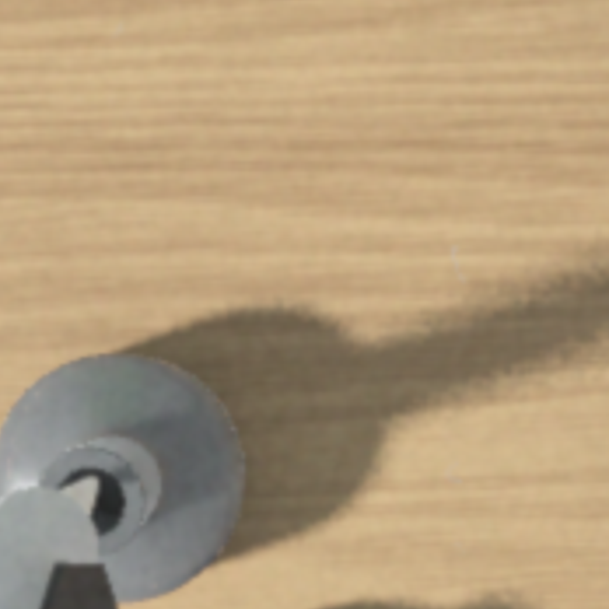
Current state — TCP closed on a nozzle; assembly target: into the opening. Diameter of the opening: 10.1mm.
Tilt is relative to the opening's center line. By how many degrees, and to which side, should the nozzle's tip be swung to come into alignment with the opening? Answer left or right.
4 degrees, left

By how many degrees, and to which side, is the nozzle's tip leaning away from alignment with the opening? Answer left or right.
4 degrees, right

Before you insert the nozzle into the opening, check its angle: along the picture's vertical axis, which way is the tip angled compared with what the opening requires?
Up

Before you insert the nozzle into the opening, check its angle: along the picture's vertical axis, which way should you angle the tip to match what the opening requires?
Down

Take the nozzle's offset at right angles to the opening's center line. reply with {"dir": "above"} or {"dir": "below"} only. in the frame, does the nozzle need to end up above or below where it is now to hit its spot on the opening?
{"dir": "below"}

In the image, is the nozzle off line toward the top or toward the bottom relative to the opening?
Toward the top
